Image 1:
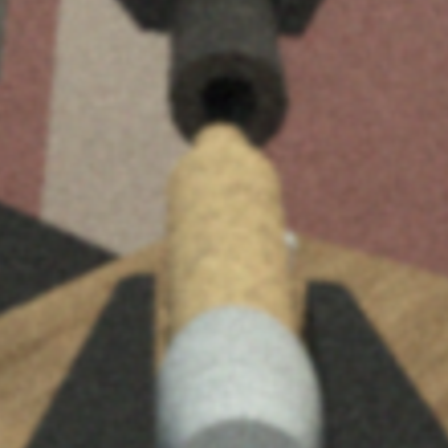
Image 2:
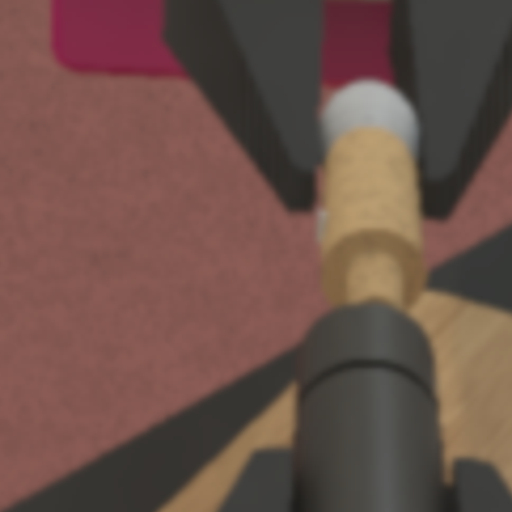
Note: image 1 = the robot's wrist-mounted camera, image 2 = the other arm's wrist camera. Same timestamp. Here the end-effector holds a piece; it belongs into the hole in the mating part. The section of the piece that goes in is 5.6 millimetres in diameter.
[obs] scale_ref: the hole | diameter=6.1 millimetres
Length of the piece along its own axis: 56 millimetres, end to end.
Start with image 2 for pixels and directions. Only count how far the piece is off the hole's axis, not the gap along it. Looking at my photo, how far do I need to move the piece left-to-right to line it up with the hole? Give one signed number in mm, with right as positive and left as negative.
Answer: -1 mm
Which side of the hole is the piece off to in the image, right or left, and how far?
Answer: Right, 1 mm
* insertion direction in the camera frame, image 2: [-0.02, 0.37, -0.93]
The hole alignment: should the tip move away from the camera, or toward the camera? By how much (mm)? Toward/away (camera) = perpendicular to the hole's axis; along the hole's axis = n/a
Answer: toward, 1 mm
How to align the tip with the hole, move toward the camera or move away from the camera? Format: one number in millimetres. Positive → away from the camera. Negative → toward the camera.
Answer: -1
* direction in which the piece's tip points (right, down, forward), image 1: [0.04, -0.31, 0.95]
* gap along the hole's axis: 10 mm
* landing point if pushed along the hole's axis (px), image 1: (217, 111)
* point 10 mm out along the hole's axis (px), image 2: (364, 312)
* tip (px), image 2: (375, 321)
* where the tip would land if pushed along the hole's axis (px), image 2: (377, 371)
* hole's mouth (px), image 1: (228, 103)
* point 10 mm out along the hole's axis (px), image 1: (231, 140)
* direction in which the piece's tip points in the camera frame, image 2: [-0.02, 0.36, -0.93]
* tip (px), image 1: (220, 150)
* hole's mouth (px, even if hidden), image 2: (365, 361)
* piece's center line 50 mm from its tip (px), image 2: (368, 137)
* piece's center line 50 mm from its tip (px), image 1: (238, 428)
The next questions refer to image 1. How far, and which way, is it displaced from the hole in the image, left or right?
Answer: 1 mm left
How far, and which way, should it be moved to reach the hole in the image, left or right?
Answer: 1 mm right
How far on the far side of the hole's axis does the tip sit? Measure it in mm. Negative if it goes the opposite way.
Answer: 1
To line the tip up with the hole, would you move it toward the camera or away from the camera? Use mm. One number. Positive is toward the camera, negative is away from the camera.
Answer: 1
